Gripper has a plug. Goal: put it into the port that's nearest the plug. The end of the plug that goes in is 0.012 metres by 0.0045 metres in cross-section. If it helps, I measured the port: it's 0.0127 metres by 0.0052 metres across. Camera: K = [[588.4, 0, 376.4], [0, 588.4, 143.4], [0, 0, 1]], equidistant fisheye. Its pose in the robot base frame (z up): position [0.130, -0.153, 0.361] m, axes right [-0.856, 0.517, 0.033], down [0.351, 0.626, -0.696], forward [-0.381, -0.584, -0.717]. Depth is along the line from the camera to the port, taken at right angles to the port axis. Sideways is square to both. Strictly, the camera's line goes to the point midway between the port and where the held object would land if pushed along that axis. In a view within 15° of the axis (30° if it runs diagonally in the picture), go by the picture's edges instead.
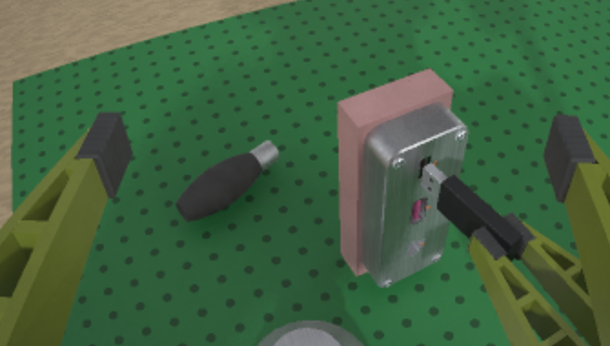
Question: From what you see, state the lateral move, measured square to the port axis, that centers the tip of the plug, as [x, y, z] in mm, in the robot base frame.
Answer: [-1.9, 0.0, 0.0]

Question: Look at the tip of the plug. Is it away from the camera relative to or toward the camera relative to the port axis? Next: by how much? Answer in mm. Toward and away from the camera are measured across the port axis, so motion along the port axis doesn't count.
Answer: toward, 1.0 mm

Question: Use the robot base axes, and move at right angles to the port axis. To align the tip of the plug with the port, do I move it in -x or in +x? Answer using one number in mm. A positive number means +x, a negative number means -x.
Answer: -1.9

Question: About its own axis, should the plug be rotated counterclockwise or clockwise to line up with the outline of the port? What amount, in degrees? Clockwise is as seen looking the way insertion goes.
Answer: Unclear from this view: somewhere between 21° clockwise and 9° counterclockwise. I'd look again from closer, or from another side.

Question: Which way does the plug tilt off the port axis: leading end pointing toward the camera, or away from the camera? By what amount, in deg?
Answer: toward, 4°

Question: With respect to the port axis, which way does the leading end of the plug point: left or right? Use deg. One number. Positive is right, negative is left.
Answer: -6

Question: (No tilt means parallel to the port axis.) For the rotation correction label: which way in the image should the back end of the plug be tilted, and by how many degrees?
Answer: Left, 6°

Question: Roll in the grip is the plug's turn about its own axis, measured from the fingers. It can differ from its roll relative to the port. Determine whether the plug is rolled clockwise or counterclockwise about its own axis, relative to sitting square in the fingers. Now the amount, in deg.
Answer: Unclear from this view: probably between 3° clockwise and 27° counterclockwise. I'd look again from closer, or from another side.
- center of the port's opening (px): (424, 167)
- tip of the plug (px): (425, 174)
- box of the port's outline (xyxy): [418, 155, 431, 179]
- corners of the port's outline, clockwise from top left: (421, 159), (431, 155), (428, 175), (418, 179)
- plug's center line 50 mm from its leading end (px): (510, 251)
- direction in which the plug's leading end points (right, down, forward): [-0.63, -0.58, 0.52]
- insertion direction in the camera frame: [-0.52, -0.63, 0.58]
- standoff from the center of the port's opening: 3.2 mm
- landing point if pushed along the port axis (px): (421, 169)
